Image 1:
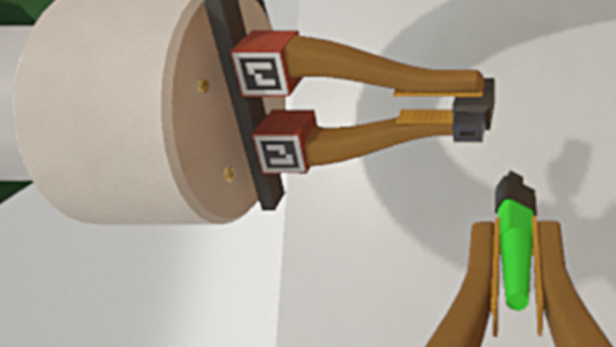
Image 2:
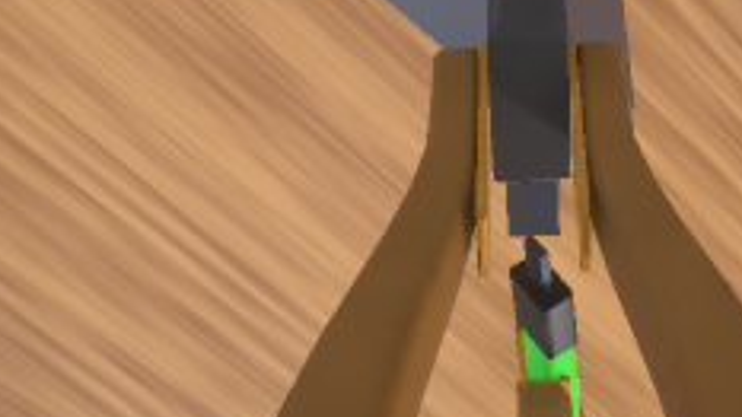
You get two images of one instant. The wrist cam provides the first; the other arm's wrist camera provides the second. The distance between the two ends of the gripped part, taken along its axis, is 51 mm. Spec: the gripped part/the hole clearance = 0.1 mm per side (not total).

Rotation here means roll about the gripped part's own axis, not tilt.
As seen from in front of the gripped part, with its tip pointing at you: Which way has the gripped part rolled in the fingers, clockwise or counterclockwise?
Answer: counterclockwise
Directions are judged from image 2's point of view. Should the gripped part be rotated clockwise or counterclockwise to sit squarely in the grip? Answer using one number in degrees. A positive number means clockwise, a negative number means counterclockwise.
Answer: 32
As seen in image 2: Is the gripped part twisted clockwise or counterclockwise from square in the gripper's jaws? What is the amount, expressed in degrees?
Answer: counterclockwise, 32°
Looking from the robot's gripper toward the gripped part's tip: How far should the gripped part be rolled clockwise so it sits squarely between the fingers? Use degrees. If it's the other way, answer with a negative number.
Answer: -32
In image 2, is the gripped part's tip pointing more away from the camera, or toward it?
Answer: toward
